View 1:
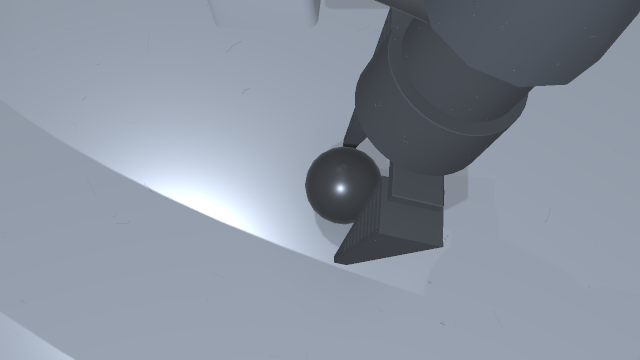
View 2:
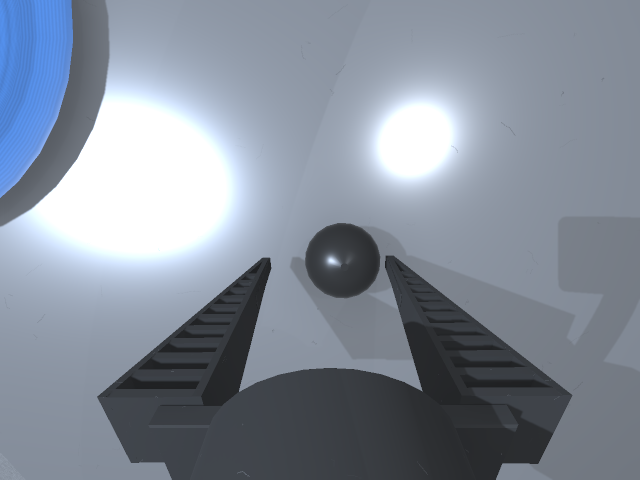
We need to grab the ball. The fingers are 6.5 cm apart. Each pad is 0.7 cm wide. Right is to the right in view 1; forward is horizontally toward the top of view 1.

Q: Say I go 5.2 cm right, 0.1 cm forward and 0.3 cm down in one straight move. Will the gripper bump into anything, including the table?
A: No
